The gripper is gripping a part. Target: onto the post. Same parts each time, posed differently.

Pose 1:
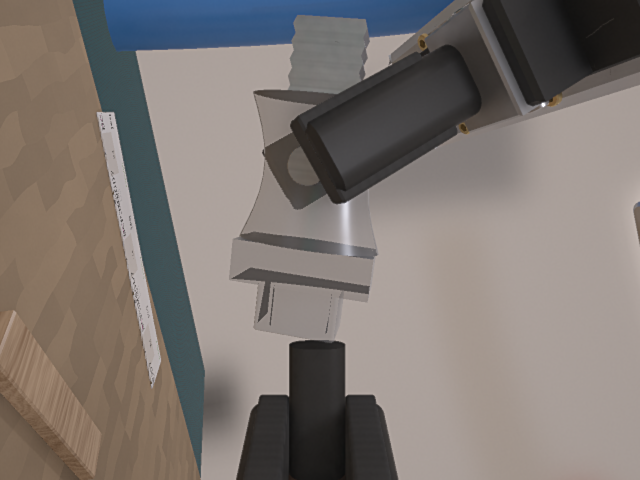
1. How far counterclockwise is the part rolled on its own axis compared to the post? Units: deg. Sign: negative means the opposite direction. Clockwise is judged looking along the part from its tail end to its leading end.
-10
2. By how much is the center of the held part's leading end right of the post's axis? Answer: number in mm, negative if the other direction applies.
-5
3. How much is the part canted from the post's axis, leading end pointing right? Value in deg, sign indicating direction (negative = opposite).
-7
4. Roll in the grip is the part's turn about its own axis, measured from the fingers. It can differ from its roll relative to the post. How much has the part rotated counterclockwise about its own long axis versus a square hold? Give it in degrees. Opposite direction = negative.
-25
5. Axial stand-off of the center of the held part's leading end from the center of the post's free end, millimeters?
4 mm

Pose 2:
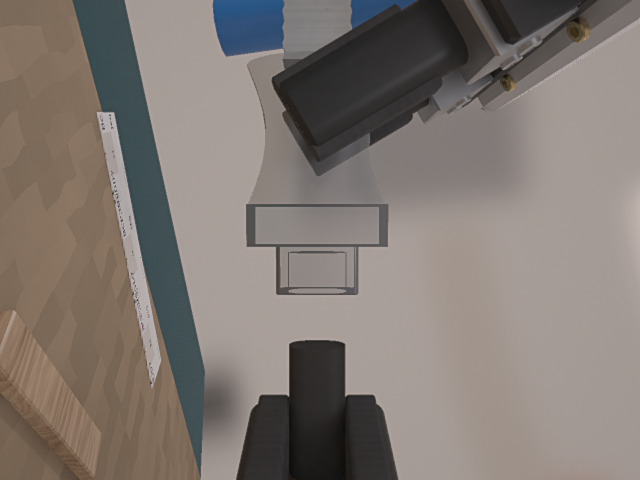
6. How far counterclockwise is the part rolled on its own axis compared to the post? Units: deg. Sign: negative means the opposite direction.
0
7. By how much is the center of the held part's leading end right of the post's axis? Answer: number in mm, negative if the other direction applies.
0
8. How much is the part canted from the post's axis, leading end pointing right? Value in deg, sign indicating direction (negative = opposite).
0
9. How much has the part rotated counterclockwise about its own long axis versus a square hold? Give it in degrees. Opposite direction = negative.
0
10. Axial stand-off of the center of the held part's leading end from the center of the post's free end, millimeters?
13 mm

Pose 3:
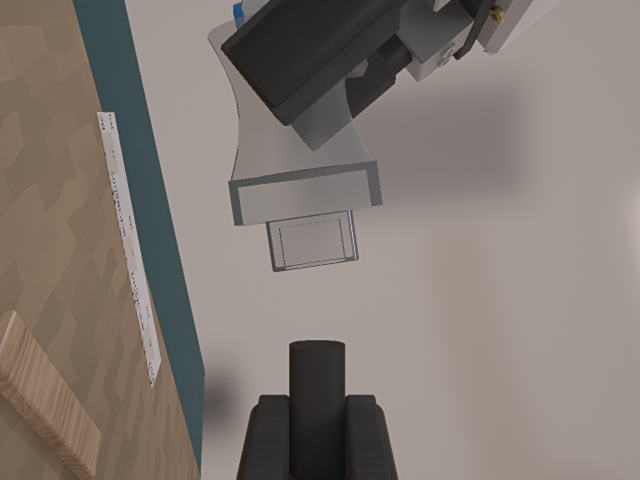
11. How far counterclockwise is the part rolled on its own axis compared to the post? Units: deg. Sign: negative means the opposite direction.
2
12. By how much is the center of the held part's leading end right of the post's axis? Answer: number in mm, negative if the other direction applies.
0
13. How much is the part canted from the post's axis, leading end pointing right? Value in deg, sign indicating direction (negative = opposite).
8
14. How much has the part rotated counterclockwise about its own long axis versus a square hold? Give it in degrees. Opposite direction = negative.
11
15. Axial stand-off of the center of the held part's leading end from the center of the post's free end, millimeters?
20 mm

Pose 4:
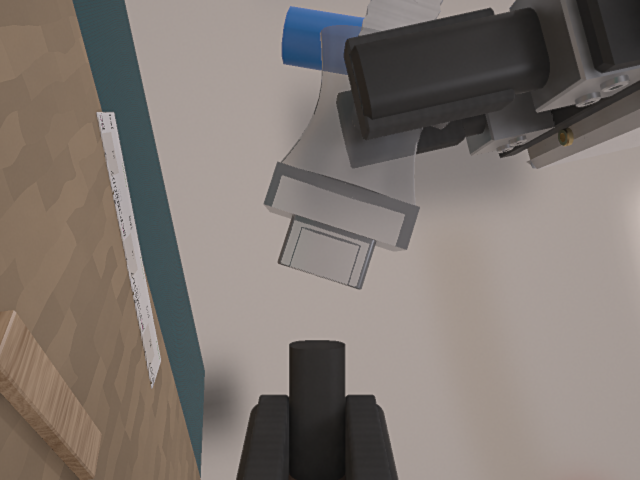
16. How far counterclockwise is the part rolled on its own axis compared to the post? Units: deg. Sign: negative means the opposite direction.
0
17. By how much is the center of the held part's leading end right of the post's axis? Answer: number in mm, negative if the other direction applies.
0
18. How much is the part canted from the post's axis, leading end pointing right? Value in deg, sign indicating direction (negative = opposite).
-18
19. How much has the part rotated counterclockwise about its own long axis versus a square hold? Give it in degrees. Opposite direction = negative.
0
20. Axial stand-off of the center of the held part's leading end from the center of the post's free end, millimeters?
18 mm
